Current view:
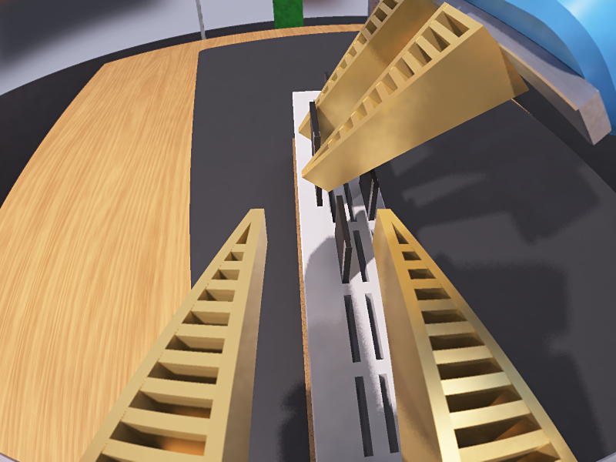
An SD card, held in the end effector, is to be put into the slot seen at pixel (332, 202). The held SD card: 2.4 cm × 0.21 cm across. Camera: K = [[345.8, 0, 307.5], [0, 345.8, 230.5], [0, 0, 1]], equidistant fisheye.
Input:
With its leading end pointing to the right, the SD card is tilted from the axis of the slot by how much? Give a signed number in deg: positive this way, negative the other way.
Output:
1
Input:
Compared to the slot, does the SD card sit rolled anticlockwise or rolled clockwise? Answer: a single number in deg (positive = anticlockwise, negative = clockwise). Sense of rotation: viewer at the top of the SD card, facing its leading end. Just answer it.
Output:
0
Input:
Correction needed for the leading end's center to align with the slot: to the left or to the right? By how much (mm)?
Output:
Right, 6.4 mm
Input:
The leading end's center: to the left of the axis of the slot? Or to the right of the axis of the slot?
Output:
Left
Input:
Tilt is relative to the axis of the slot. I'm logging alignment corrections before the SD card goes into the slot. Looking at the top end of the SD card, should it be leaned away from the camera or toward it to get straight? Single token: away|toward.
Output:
away
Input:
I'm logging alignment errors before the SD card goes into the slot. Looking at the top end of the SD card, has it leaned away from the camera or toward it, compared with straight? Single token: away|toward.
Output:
toward
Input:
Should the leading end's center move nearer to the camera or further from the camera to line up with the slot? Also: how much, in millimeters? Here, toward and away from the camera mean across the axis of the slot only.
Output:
Further, 0.7 mm
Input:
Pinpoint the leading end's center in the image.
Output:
(317, 185)
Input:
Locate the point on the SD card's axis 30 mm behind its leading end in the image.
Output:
(314, 122)
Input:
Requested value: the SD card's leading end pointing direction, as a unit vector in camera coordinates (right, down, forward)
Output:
[0.05, 0.65, 0.76]
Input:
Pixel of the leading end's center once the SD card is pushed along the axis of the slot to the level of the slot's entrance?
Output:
(317, 203)
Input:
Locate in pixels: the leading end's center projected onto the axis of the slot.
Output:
(333, 184)
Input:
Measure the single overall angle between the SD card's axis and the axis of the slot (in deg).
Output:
2°
